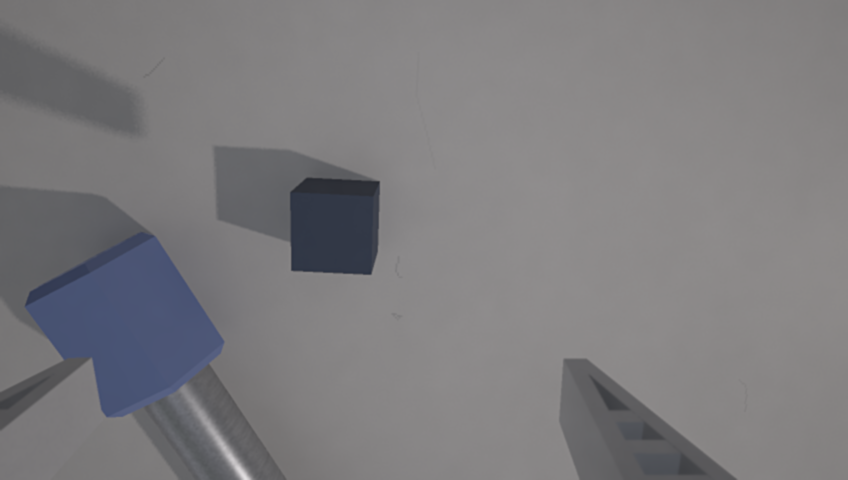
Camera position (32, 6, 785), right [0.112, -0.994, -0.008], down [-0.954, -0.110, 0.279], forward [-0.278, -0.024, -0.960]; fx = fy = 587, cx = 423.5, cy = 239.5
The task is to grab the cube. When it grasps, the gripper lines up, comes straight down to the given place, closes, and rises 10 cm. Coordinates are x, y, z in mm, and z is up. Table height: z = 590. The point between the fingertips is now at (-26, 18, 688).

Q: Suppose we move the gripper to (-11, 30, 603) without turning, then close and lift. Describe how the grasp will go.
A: It's held firmly, and lifts cleanly.
